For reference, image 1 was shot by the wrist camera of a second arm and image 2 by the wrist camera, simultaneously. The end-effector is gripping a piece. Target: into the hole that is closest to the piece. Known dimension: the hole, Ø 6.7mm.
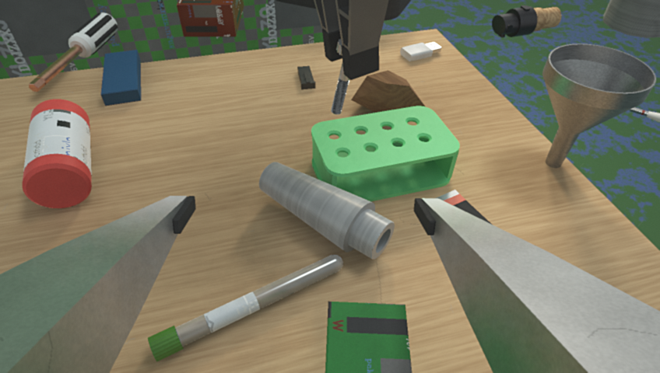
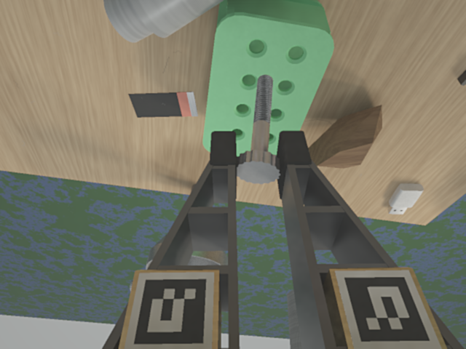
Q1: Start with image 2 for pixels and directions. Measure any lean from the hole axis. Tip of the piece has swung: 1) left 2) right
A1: 2
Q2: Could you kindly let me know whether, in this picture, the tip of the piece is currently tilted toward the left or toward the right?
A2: The tip is tilted toward the right.
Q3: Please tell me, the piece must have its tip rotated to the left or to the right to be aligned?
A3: To the left.
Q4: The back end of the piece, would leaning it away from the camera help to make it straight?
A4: No
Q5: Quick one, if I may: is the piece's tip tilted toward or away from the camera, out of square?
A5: Toward
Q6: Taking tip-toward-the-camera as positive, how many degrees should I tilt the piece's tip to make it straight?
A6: -9 degrees
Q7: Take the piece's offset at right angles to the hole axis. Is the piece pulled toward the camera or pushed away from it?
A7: pulled
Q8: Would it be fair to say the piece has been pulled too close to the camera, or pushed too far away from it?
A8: pulled
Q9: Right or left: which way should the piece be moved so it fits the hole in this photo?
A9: left
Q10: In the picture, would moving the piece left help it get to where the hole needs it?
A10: Yes
